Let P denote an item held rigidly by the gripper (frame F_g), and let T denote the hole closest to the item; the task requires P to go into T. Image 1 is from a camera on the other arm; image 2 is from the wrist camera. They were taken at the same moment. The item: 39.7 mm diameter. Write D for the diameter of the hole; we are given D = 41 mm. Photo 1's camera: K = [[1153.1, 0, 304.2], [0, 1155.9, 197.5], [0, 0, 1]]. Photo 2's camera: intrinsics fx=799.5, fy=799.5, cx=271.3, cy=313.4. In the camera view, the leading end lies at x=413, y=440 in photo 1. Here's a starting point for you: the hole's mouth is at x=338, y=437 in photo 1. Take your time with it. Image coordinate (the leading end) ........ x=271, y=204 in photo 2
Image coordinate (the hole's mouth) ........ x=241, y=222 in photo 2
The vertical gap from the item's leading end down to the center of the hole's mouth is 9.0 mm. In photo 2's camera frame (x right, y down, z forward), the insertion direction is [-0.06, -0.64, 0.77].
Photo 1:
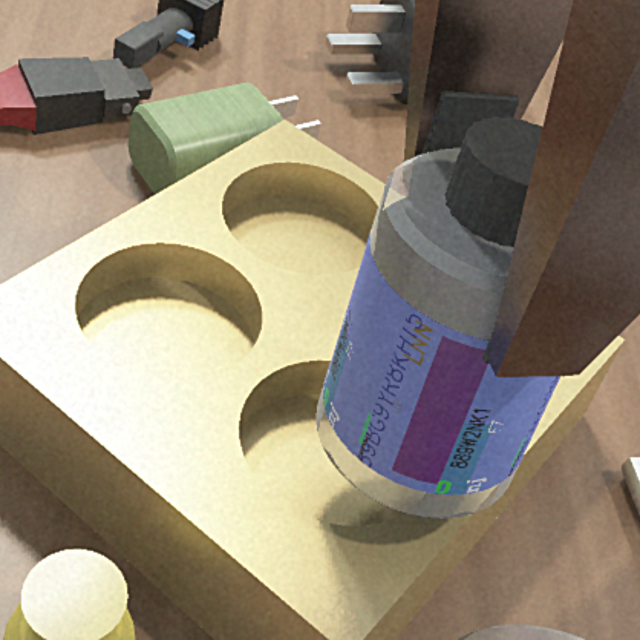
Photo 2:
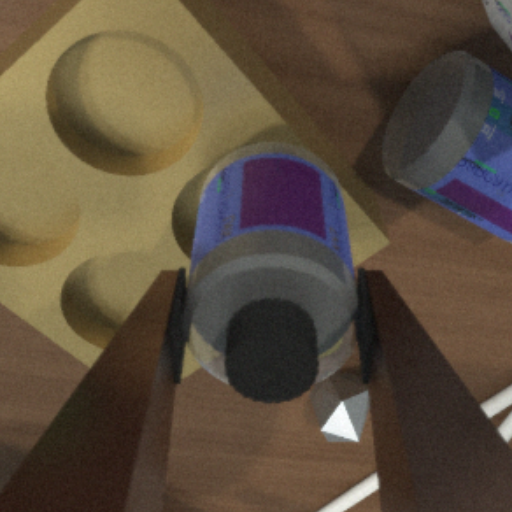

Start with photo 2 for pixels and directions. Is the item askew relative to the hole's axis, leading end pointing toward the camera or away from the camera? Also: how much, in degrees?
Away, 2°
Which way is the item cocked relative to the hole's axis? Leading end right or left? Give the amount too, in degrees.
Right, 4°
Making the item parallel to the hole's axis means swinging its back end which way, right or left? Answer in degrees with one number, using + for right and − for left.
4
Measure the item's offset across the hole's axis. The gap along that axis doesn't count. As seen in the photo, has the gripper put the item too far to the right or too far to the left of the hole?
It has put it too far to the right.
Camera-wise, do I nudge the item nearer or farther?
farther
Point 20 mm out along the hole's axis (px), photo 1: x=360, y=372
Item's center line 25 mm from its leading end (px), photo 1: x=449, y=348
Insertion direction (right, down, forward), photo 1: [-0.19, 0.75, 0.63]
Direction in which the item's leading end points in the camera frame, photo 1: [-0.21, 0.79, 0.57]
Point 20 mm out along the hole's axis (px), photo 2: x=243, y=262
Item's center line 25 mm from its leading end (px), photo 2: x=271, y=254
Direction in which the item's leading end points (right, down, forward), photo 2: [0.00, -0.61, 0.79]
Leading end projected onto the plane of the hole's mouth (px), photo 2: x=269, y=188
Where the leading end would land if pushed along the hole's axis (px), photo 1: x=402, y=468
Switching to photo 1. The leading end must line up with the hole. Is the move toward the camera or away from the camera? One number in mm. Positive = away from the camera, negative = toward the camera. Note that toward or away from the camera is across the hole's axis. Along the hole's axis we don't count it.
1.4
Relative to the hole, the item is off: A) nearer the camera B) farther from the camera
A
